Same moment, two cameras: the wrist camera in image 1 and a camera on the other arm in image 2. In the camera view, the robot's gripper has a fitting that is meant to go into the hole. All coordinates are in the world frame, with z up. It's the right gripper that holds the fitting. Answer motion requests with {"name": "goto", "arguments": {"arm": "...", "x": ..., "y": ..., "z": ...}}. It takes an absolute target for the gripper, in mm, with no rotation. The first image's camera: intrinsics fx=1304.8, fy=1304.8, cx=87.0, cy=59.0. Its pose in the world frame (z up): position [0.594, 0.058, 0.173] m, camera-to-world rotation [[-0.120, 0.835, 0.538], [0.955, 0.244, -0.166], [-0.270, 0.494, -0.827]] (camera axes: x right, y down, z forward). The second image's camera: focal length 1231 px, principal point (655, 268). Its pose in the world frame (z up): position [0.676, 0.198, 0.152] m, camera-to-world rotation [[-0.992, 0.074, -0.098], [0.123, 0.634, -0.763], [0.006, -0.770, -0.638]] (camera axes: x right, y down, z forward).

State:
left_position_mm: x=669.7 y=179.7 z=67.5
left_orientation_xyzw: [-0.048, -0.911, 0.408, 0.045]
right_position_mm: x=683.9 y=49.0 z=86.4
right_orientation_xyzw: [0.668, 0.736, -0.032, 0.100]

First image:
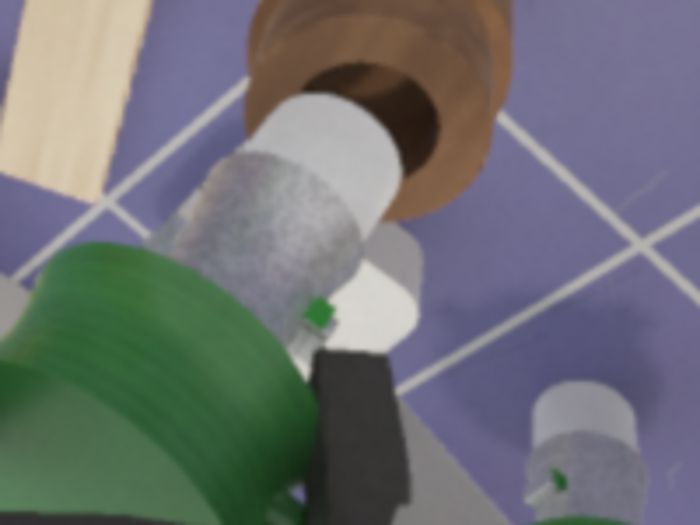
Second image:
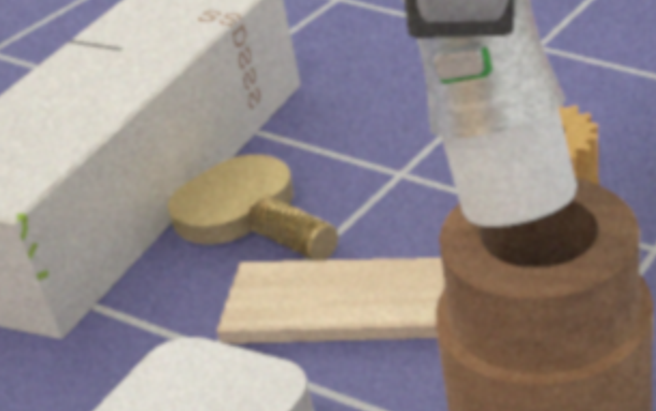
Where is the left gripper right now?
x=669.7 y=179.7 z=67.5
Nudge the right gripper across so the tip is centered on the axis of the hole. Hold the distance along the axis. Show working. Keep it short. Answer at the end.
Now at x=683.9 y=49.0 z=86.4
Move by x=-2.2 y=2.5 z=0.0
x: 683.9 - 2.2 = 681.7
y: 49.0 + 2.5 = 51.5
z: 86.4 + 0.0 = 86.4
Final answer: {"name": "goto", "arguments": {"arm": "right", "x": 681.7, "y": 51.5, "z": 86.4}}
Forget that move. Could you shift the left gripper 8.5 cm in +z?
{"name": "goto", "arguments": {"arm": "left", "x": 669.7, "y": 179.7, "z": 152.5}}
